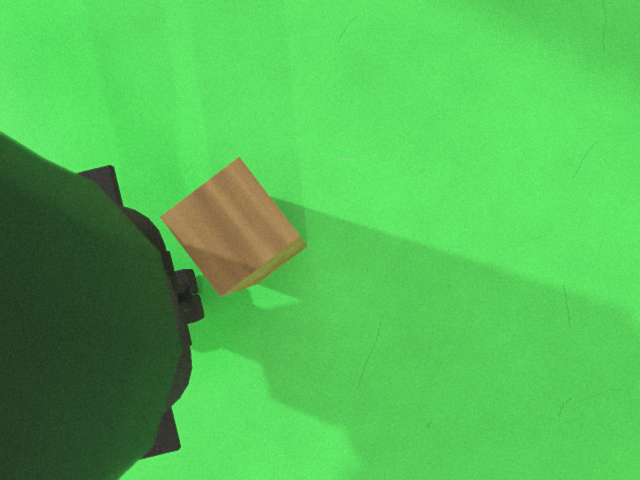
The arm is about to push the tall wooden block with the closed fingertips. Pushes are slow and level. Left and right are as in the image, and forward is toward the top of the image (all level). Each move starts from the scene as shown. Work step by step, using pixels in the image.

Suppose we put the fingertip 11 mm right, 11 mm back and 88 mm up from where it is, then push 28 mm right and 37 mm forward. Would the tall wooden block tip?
Center of mass: [250, 234]
Path: [149, 352] to [245, 224]
The push is 94 mm up, and the edge of the base is 14 mm past the center of mass.
Tipping takes table friction over about 0.1, and most tables have more.
Answer: Yes.

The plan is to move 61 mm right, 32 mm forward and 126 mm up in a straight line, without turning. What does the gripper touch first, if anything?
Path of the gripper's tip: [168, 300] to [322, 194]
Height above the table: 6 mm to 132 mm
After 18 mm, the body of the gripper hits the tall wooden block at [165, 217].
Answer: The tall wooden block
